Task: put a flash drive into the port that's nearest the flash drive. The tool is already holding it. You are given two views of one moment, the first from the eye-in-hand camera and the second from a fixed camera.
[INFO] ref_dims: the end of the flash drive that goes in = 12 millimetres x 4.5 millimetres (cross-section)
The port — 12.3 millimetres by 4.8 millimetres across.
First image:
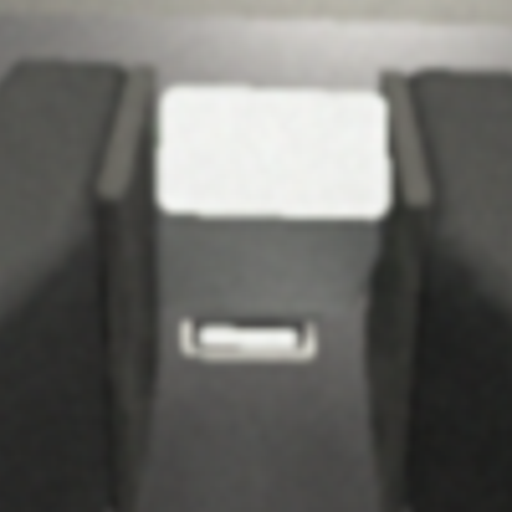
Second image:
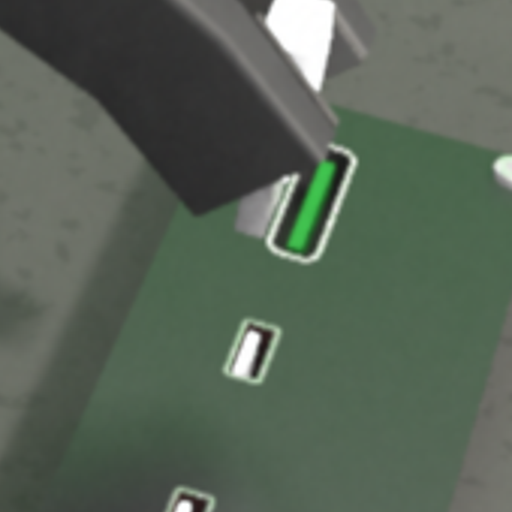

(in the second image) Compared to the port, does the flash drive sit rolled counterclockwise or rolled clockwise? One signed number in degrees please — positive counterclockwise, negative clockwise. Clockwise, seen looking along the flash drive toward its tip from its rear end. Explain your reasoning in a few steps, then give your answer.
Across its tip, its midline runs from [243, 205] to [272, 214]
Matched to the port, that would run from [243, 205] to [272, 214]
So it's rolled about 0°
So: 0

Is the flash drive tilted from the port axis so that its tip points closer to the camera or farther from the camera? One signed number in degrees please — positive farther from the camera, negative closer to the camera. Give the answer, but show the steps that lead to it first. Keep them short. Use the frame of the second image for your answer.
Tip at [258, 210]
30 mm back along its center line: [290, 51]
If it were straight, that would be at [291, 48]
The difference has a component of 2.5 px closer to the camera
At about 4.18 px/mm, that's 2.5 / 4.18 = 0.6 mm
Its rear end leans asin(0.6 / 30) = 1° that way, so its tip points farther from the camera
So: +1

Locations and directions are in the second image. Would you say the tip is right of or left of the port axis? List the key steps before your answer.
Tip at [258, 210], port at [252, 351]
Gap along the axis ≈ 27.1 mm
Pushed straight in, it lands at [230, 344]
Its miss has a component of 23.4 px left
Scale that way ≈ 6.53 px/mm
Offset = 23.4 / 6.53 = 3.6 mm
So: Left
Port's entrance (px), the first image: [249, 328]
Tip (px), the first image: [252, 297]
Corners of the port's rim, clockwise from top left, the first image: [191, 304], [308, 306], [308, 352], [189, 349]
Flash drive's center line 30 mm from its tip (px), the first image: [270, 180]
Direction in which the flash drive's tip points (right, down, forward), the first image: [-0.06, 0.29, 0.95]
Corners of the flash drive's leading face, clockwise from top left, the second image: [253, 181], [282, 189], [262, 239], [233, 230]
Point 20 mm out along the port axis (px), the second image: [273, 253]
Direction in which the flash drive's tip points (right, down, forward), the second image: [-0.13, 0.75, 0.65]
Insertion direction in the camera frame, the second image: [-0.13, 0.76, 0.63]
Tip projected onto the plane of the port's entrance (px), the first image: [248, 362]

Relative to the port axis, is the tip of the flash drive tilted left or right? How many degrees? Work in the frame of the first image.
Left, 1°

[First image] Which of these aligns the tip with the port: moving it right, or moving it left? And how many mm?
Right, 0.1 mm
